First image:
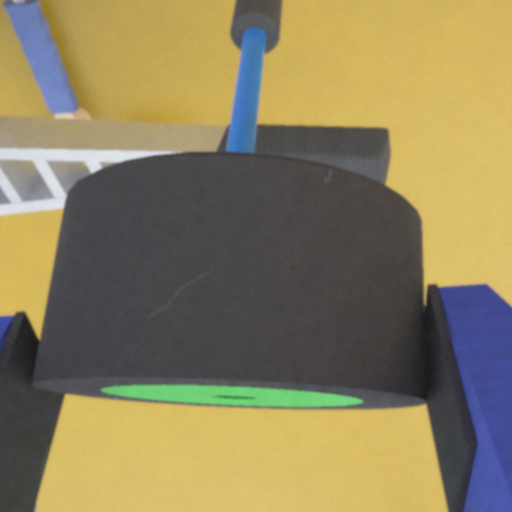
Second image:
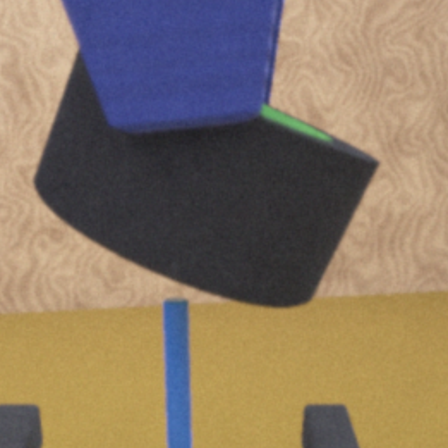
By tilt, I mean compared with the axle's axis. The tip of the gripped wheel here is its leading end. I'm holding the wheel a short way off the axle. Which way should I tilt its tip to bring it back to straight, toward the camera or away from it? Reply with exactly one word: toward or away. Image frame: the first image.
away

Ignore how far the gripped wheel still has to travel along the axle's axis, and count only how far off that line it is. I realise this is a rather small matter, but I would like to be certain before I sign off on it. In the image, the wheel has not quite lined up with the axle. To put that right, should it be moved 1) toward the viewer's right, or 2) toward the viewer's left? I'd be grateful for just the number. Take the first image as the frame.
2

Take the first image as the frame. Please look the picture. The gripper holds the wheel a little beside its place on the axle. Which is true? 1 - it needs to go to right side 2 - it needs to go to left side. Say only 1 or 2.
2

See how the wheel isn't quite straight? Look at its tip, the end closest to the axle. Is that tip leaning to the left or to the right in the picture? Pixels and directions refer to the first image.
Left

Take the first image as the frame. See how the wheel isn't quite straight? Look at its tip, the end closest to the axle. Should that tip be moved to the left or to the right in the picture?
Right
